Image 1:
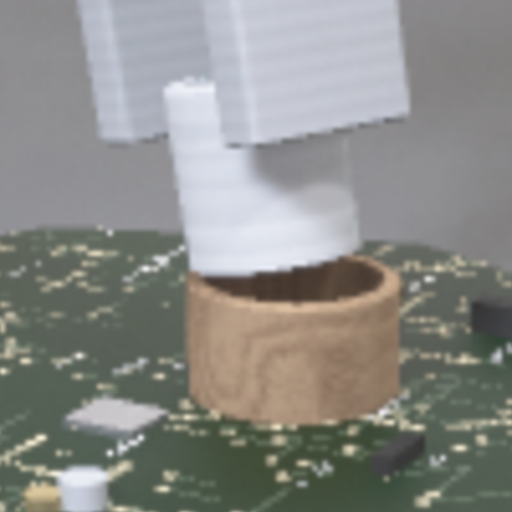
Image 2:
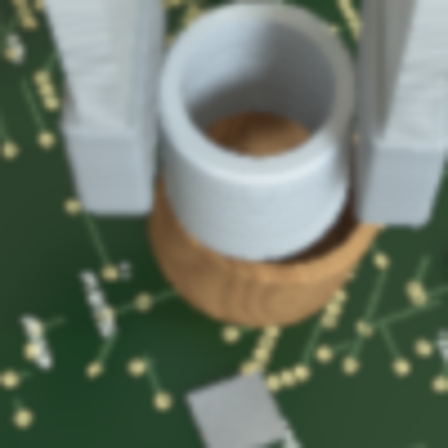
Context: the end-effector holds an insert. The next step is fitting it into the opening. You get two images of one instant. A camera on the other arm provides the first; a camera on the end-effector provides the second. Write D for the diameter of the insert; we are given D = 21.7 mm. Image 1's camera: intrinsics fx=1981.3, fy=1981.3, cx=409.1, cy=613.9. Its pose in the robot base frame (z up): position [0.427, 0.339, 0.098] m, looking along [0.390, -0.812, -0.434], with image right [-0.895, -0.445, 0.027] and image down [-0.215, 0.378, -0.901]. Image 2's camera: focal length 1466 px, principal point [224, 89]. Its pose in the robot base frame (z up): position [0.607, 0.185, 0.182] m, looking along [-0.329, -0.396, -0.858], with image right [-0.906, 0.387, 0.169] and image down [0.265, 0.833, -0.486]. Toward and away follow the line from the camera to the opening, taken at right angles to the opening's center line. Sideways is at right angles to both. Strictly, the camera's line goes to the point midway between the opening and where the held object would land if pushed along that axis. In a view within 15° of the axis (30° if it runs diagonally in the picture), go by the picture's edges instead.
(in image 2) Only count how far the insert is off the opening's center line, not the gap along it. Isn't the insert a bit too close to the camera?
Yes

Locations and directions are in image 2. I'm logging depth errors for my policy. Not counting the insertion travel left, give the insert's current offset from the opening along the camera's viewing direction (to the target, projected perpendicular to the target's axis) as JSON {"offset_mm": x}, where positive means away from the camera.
{"offset_mm": -1.8}

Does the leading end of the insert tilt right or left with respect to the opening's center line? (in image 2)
Right

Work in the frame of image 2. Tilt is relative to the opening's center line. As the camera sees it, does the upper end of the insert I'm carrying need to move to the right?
Yes

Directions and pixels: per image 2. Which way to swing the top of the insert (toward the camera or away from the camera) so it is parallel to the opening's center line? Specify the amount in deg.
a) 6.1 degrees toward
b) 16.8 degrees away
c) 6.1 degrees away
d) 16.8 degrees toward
c

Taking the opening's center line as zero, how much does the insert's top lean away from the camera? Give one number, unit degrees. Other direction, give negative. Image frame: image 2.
-6.1
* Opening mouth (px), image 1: [294, 276]
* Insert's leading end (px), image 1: [275, 256]
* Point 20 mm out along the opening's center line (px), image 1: [294, 116]
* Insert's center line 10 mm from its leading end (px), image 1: [263, 176]
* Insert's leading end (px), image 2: [255, 172]
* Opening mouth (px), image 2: [276, 176]
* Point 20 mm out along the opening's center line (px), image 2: [313, 96]
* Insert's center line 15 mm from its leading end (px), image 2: [257, 117]
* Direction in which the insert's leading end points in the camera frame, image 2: [0.01, 0.46, 0.89]
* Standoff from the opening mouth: 2.1 mm
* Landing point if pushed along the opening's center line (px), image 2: [252, 180]
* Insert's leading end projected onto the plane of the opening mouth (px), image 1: [275, 272]
